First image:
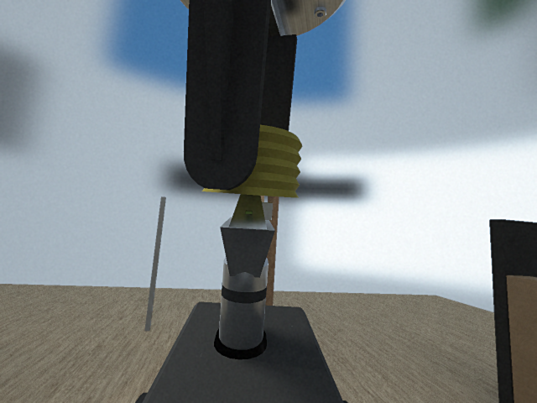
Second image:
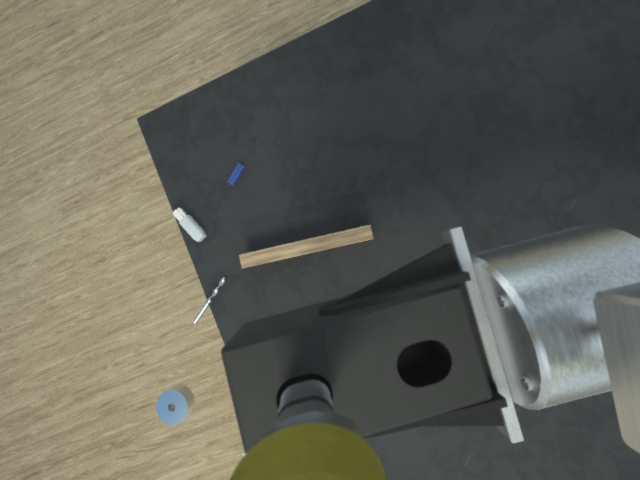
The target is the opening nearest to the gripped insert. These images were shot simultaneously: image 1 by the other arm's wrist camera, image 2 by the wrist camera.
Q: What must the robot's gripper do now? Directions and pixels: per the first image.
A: It's lined up and straight, so guide it straight in.
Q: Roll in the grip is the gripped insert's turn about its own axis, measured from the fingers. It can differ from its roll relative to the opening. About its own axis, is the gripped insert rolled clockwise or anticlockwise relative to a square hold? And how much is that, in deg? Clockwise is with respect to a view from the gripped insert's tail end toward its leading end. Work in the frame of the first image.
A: 16.8° anticlockwise
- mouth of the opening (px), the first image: [241, 337]
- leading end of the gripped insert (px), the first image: [241, 332]
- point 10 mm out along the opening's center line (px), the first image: [242, 310]
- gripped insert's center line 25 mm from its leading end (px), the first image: [246, 264]
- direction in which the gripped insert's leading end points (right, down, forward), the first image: [-0.07, 1.00, 0.01]
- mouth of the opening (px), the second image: [304, 397]
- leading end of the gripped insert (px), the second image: [305, 399]
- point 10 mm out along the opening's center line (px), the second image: [304, 409]
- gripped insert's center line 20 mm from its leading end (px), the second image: [305, 426]
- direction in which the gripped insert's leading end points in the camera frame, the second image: [-0.03, 0.07, 1.00]
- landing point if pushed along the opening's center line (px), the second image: [305, 397]
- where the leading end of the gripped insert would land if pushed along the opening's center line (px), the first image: [241, 338]
